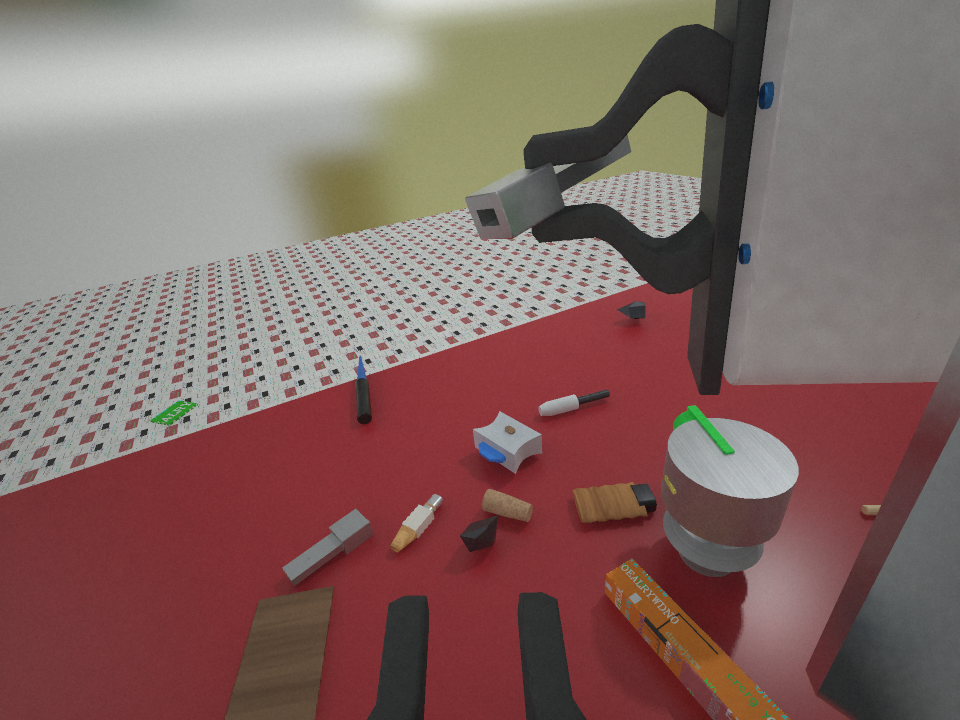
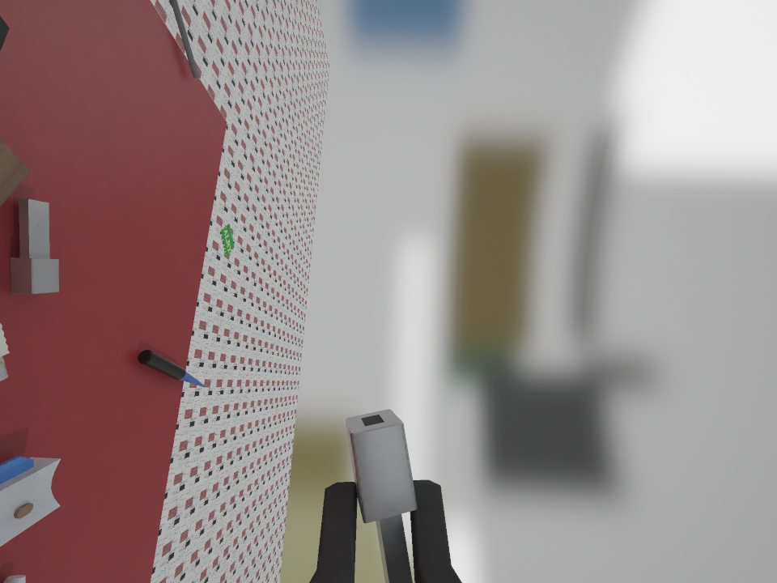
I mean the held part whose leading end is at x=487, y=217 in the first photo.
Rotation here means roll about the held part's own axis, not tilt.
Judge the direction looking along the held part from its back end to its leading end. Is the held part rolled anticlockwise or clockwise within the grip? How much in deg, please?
clockwise, 9 degrees

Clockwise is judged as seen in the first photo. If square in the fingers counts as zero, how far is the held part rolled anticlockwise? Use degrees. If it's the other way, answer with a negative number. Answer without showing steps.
9
